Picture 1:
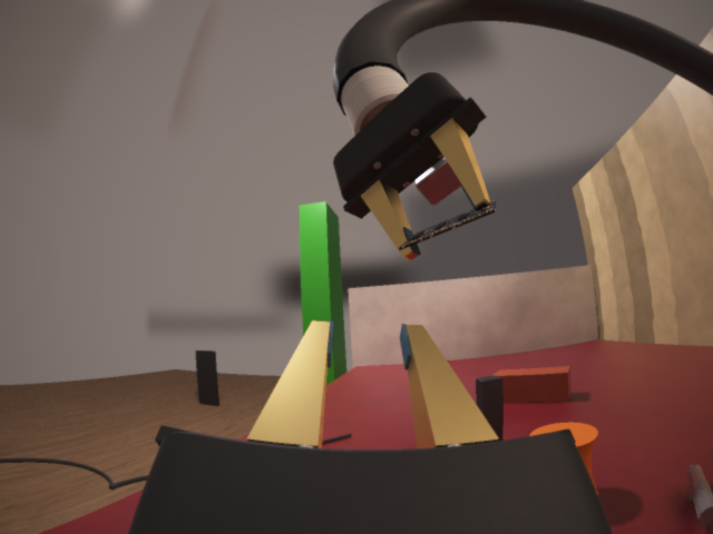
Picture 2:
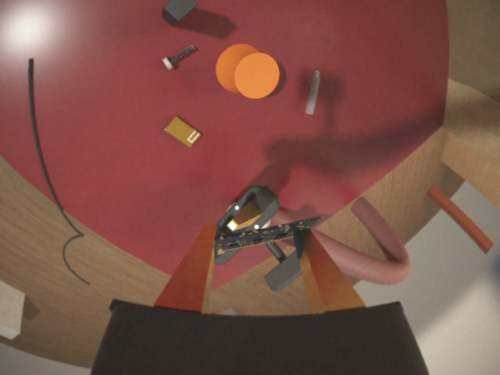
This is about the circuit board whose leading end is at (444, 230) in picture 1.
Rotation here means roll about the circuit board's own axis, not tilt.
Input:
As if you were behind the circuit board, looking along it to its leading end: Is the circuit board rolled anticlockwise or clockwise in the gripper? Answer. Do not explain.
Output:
Anticlockwise

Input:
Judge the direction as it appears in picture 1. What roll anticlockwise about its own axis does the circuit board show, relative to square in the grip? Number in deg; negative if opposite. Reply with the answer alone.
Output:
-12.9

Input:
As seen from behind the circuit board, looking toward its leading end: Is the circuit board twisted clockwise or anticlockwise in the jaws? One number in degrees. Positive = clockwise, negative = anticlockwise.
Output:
-12.9
